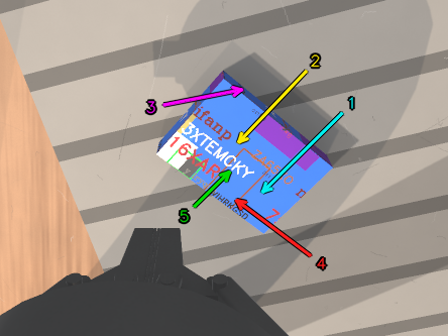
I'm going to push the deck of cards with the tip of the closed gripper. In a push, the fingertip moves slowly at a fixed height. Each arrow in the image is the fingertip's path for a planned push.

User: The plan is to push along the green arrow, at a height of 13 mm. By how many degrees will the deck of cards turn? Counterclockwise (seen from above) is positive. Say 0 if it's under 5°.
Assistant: 0
